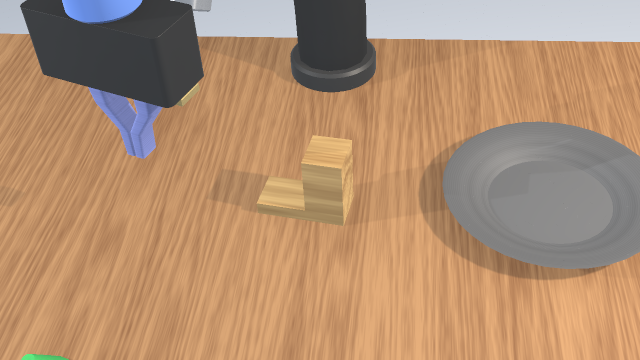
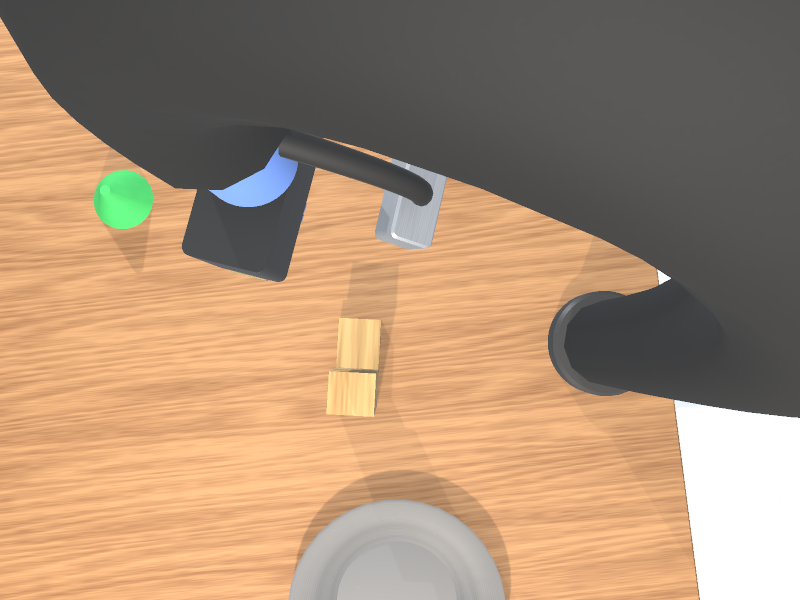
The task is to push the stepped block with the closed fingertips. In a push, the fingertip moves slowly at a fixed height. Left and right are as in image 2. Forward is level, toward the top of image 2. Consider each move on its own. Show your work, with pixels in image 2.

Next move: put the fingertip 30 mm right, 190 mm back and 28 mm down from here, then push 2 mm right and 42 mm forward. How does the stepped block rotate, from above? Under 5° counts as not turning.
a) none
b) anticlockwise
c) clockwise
Center of mass: [355, 380]
Path: [336, 459] to [339, 404]
Looking along the push, its line passes 10 mm left of the center of mass.
Pushing on the left turns it clockwise.
Answer: c

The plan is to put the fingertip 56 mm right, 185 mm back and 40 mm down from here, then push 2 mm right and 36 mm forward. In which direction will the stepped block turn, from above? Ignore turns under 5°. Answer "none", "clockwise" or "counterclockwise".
Center of mass: [355, 380]
Path: [370, 449] to [372, 404]
Looking along the push, its line passes 16 mm right of the center of mass.
Pushing on the right turns it counterclockwise.
Answer: counterclockwise

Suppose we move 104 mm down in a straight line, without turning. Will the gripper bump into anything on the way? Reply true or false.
Path of the gripper's tip: [293, 210] to [313, 234]
Height above the table: 83 mm to -21 mm
After 84 mm, a finger hits the table at [317, 232].
Answer: true

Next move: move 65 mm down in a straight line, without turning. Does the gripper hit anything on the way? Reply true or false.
Path of the gripper's tip: [293, 210] to [307, 226]
Height above the table: 83 mm to 18 mm
Nothing is in the way.
Answer: false

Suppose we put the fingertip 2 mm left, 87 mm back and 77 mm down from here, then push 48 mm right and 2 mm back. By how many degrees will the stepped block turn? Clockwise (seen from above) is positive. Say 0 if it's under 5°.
Center of mass: [355, 380]
Path: [306, 327] to [360, 330]
Looking along the push, its line passes 42 mm left of the center of mass.
Pushing on the left turns it clockwise.
Answer: 30

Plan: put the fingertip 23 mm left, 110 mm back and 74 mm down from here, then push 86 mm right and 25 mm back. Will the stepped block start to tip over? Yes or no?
Center of mass: [355, 380]
Path: [280, 354] to [380, 383]
The push is 10 mm up, and the edge of the base is 19 mm past the center of mass.
Tipping takes table friction over about 1.9, and most tables have less.
Answer: No
